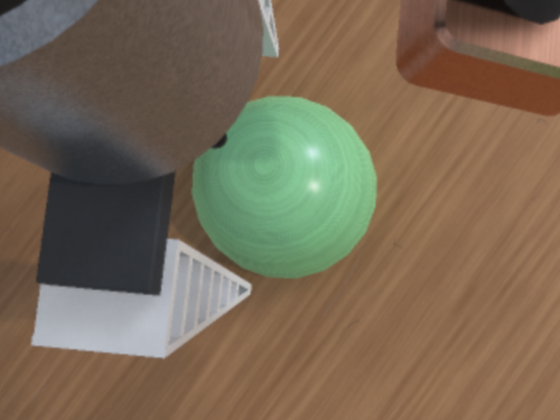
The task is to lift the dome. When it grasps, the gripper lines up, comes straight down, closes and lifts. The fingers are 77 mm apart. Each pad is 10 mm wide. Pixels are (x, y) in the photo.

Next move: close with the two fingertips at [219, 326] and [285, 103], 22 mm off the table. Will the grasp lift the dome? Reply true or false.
false
